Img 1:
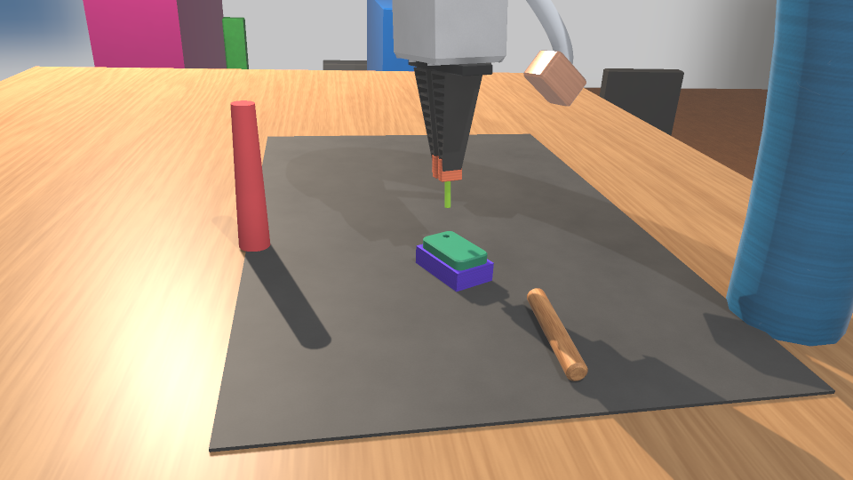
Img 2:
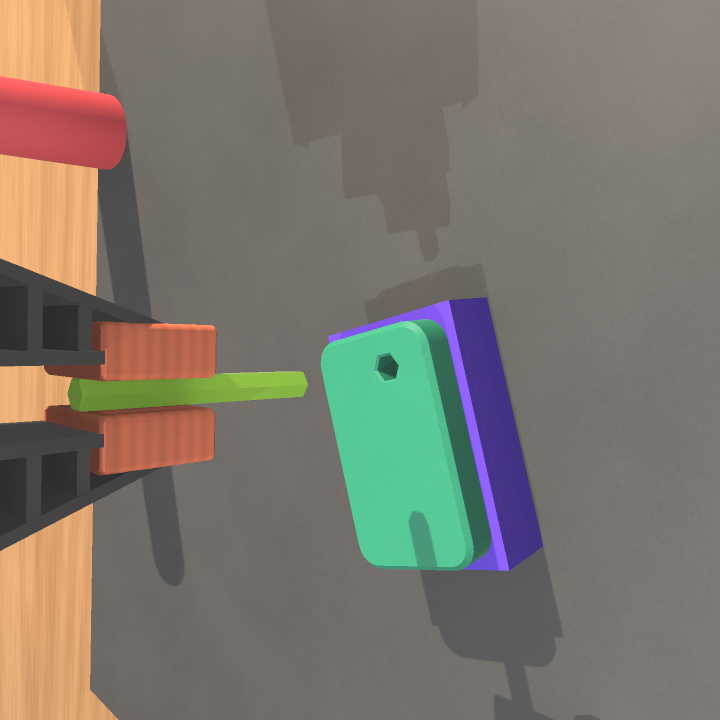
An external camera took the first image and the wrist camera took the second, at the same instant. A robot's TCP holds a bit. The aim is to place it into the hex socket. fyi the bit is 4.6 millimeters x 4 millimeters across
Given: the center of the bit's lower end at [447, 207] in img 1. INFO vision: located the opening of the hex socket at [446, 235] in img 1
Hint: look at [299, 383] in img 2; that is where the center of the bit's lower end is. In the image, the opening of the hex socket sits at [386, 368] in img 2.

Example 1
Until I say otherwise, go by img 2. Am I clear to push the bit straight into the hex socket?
Not yet. Tilt the bit's tail end 6° toward the bottom of the picture, pivoting on its tip. Twist it 13° anticlockwise, as seen from its tail end. Then push it straight in.
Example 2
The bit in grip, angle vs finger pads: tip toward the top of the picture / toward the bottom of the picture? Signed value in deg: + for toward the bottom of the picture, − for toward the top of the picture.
0
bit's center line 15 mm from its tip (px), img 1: [447, 187]
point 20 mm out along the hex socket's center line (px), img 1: [447, 210]
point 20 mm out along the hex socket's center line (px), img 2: [310, 382]
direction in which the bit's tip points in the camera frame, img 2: [0.67, -0.01, 0.75]
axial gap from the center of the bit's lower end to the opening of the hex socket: 23 mm
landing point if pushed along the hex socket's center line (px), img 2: [385, 367]
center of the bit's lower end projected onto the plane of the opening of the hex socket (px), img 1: [446, 235]
